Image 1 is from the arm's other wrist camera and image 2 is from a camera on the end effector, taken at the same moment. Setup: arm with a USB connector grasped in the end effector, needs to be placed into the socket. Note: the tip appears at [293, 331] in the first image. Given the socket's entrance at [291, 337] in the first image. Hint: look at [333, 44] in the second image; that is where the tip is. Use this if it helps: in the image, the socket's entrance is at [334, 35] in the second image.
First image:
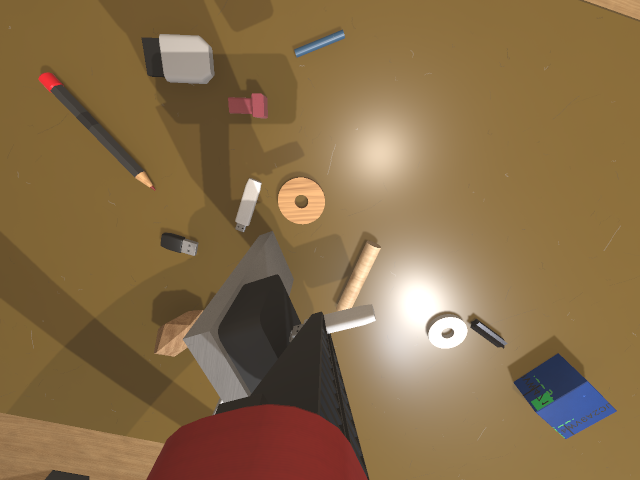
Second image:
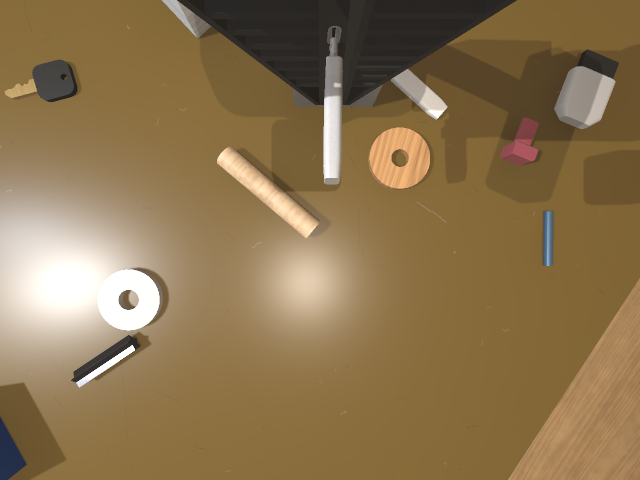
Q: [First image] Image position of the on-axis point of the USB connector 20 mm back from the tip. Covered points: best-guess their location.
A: [327, 323]
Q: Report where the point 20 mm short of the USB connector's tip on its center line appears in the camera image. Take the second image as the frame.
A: [332, 103]
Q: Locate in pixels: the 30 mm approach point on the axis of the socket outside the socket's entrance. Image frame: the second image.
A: [334, 129]
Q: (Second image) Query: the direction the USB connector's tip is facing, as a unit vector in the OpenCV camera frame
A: [0.01, -1.00, 0.04]
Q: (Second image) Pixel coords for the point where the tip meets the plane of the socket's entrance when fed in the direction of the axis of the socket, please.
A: [333, 43]
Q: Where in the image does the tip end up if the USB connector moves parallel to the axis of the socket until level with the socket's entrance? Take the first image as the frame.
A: [292, 332]
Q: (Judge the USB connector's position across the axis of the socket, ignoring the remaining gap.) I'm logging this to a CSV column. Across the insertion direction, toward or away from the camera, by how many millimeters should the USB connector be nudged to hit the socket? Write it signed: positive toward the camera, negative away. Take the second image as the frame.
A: 4
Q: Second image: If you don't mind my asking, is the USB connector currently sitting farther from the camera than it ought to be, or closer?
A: farther
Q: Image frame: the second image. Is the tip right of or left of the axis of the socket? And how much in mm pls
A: 0 mm
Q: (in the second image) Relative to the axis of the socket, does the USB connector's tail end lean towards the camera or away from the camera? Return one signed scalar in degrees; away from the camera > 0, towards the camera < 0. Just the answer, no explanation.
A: -2.4
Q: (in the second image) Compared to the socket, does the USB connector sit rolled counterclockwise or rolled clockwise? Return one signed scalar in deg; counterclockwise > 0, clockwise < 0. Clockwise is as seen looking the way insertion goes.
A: 2.1
